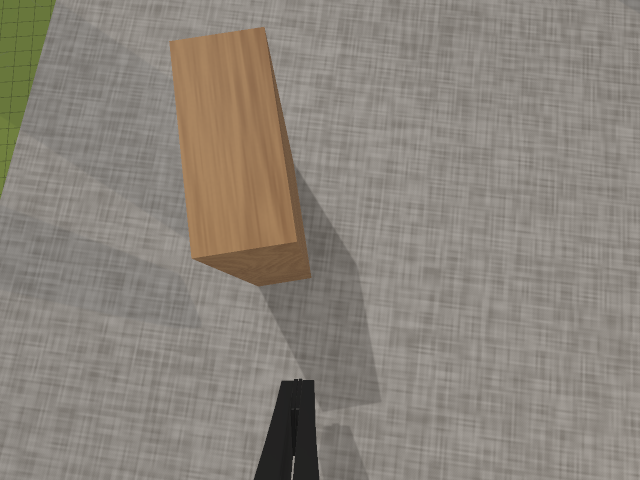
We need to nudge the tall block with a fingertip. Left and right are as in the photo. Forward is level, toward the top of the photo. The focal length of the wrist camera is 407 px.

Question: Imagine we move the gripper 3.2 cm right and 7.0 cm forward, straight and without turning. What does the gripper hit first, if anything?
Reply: Nothing
